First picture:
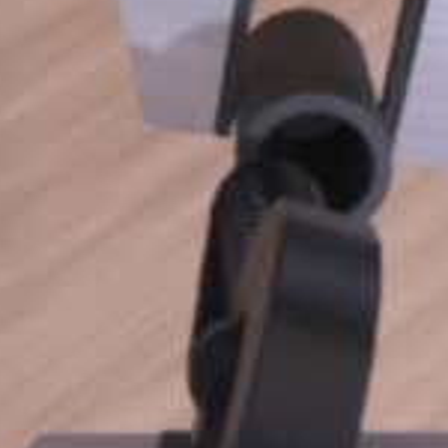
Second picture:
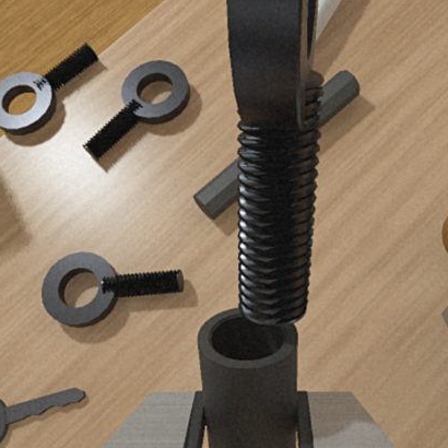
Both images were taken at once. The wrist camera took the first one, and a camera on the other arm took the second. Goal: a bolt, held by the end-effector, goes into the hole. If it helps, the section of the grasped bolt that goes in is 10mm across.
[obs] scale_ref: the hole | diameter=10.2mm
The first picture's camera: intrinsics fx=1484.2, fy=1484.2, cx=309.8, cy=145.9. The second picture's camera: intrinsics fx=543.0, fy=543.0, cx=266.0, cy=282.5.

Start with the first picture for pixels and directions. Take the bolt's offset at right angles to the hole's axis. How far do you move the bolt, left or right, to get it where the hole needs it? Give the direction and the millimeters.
4 mm right
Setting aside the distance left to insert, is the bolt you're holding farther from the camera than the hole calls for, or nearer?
Farther
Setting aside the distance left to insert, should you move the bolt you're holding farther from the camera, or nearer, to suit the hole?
Nearer
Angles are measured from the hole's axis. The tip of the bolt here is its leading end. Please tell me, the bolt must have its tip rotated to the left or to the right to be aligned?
To the left.
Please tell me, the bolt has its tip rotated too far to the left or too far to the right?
Too far to the right.
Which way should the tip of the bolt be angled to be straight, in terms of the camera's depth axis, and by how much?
Toward the camera, 1.5°
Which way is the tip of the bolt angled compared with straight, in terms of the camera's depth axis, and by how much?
Away from the camera, 1.5°
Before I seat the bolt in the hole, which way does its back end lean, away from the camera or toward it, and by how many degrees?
Toward the camera, by 1.5 degrees.
